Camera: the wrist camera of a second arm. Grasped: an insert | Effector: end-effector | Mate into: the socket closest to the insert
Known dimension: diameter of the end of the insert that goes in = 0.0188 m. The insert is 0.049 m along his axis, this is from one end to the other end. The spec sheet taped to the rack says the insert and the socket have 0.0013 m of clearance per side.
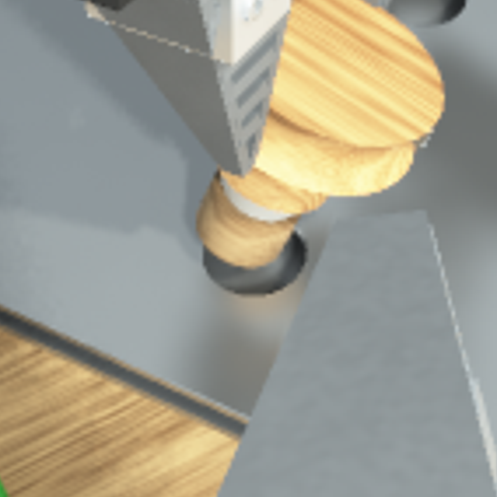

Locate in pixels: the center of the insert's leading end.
(237,233)
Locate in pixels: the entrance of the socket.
(254,251)
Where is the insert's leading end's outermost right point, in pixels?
(278,241)
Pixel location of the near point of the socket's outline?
(258,295)
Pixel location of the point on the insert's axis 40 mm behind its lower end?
(312,92)
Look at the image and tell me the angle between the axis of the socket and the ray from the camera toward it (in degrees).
34 deg
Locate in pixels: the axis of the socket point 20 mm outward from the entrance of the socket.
(250,193)
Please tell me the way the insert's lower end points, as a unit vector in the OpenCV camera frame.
[-0.38, 0.67, 0.64]
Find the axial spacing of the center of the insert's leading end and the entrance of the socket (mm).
3.8 mm
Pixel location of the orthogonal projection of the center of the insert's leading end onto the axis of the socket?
(253,240)
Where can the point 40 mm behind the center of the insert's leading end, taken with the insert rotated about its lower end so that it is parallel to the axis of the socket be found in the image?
(226,105)
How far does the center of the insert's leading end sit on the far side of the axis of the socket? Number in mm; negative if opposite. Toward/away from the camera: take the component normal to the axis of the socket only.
2.2
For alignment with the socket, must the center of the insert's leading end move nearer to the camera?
Yes
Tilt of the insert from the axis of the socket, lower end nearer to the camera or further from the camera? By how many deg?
Nearer, 7 deg
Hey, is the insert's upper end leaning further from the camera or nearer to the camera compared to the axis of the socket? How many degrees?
Further, 7 deg
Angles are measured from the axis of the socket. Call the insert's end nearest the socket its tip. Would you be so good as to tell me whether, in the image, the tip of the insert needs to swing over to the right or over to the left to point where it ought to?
It needs to swing 23° over to the right.
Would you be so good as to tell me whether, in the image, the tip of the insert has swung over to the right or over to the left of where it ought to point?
It has swung 23° over to the left.
